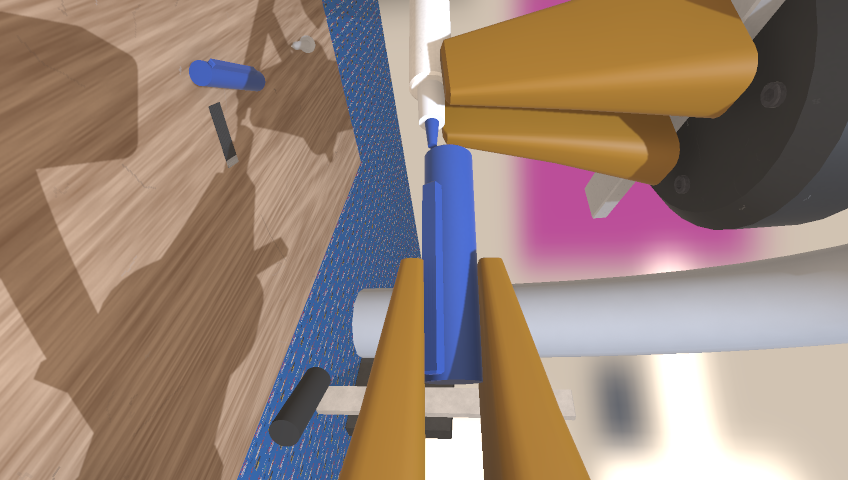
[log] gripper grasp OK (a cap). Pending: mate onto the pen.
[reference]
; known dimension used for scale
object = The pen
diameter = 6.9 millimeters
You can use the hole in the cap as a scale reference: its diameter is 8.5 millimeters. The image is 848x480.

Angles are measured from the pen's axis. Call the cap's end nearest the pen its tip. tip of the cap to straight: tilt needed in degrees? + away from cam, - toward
+2°

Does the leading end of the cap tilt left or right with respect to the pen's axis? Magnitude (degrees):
right, 1 deg

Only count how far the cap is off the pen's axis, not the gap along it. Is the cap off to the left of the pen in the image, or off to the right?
It's off to the right.

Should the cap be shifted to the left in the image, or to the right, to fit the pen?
It should be shifted to the left.

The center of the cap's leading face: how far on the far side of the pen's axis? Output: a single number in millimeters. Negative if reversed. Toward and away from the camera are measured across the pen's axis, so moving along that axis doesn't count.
+3.9

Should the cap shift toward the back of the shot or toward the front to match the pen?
Toward the front

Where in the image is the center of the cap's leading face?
(448, 157)

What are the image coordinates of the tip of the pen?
(432, 146)

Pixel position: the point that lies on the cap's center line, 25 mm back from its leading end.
(450, 254)

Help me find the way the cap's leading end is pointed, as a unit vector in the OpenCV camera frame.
[-0.01, -0.92, 0.39]

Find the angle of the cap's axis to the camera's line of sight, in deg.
57 deg

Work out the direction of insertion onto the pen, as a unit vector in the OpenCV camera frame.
[-0.02, -0.91, 0.42]

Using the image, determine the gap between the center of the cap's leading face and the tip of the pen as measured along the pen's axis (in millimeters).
0.6 mm

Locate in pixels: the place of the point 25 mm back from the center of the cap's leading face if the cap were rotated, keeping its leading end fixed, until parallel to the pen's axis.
(451, 253)

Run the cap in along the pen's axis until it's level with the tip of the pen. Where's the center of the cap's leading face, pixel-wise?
(448, 155)
